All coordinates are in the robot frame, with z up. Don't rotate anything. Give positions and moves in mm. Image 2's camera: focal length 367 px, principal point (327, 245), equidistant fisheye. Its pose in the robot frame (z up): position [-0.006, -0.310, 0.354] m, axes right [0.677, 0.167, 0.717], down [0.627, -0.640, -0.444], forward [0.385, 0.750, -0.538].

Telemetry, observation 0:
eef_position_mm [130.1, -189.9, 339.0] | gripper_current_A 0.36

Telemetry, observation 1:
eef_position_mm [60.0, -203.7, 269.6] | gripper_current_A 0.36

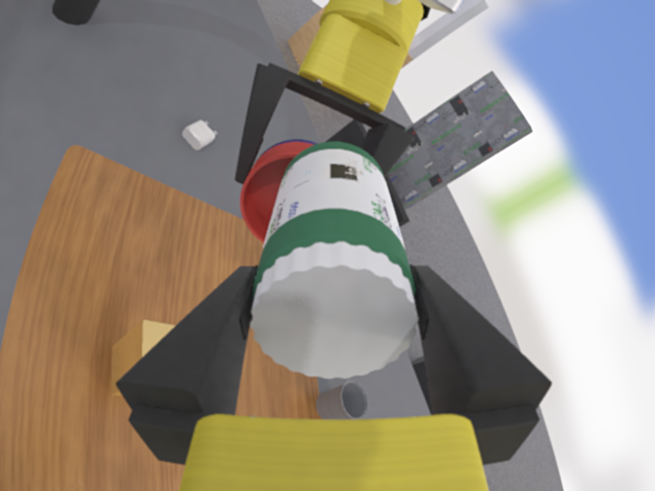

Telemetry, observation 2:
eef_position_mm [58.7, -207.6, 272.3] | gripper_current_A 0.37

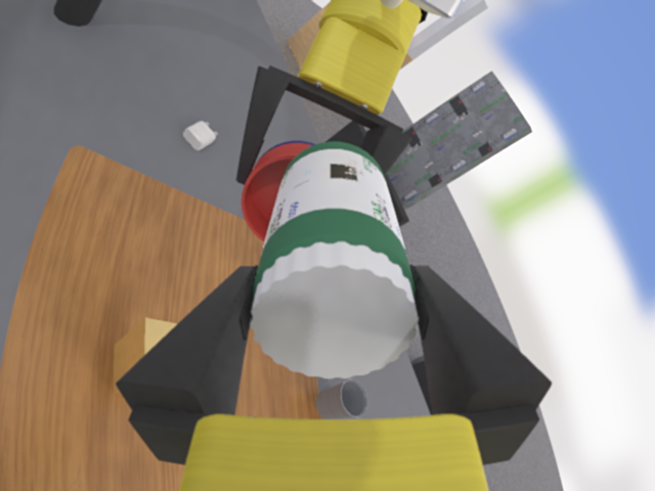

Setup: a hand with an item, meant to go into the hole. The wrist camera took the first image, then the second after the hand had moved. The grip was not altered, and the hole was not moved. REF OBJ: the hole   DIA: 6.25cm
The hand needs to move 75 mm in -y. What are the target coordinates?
[58.7, -282.6, 272.3]
